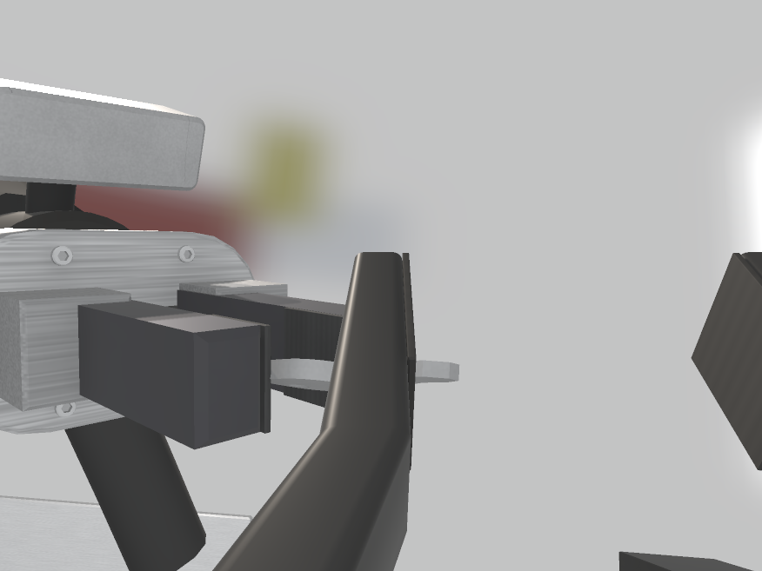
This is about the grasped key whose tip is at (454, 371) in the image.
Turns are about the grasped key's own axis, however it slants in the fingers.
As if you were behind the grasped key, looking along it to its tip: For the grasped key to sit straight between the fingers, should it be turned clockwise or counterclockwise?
Clockwise
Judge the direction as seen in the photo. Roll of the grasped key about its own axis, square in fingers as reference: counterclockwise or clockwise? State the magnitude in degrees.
Clockwise, 17°
